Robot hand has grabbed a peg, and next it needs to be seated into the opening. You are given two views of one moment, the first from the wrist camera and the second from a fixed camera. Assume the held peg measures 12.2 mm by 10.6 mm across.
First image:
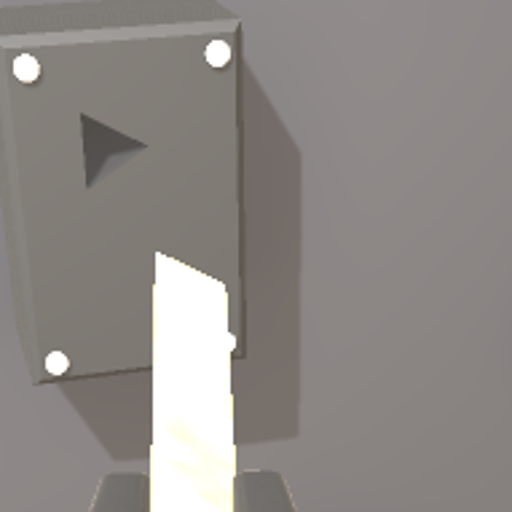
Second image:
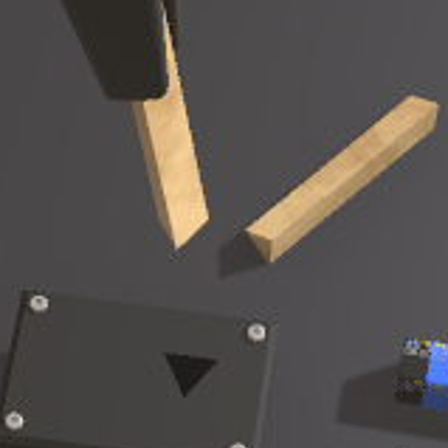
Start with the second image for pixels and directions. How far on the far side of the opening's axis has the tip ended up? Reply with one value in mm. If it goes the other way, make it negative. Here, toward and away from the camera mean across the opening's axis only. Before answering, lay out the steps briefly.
The second image: tip at x=181, y=230, opening at x=188, y=370
The first image: tip at x=179, y=283, opening at x=105, y=150
Let g be the gap along the axis, d the offset away from the second image's camera, and s the offset to the right in the second image
s ≈ -3.3 mm
In the second image it looks 33.4 mm out along the axis: 0.5 g + 0.87 d = 33.4
In the first image it looks -1.6 mm across the axis (right is positive): -0.92 d + 0.39 s = -1.6
Solving: g = 66.2 mm, d = 0.3 mm
Answer: 0.3
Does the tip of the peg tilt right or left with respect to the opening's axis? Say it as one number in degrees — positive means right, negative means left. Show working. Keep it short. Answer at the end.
Tip at x=181, y=230
30 mm back along its center line: x=160, y=135
If it were straight, that would be at x=184, y=158
The difference has a component of 25.2 px left
At about 4.34 px/mm, that's 25.2 / 4.34 = 5.8 mm
Its rear end leans asin(5.8 / 30) = 11° that way, so its tip points right
Answer: 11
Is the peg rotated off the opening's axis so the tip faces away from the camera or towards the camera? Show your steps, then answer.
Tip at x=181, y=230
30 mm back along its center line: x=160, y=135
If it were straight, that would be at x=184, y=158
The difference has a component of 25.6 px away from the camera
At about 3.58 px/mm, that's 25.6 / 3.58 = 7.2 mm
Its rear end leans asin(7.2 / 30) = 14° that way, so its tip points towards the camera
Answer: towards
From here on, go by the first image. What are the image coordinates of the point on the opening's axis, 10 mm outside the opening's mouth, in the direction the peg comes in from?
x=114, y=164
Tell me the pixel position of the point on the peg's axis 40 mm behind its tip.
x=180, y=454
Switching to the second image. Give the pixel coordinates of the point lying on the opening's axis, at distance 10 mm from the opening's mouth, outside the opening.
x=189, y=351
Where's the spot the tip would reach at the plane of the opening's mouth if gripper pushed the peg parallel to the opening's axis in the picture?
x=176, y=368
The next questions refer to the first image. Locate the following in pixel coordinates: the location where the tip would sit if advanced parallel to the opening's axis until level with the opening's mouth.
x=106, y=167
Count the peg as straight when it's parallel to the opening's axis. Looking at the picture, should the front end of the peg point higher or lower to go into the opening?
lower
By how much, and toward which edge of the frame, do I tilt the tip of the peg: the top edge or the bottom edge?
13° toward the bottom edge
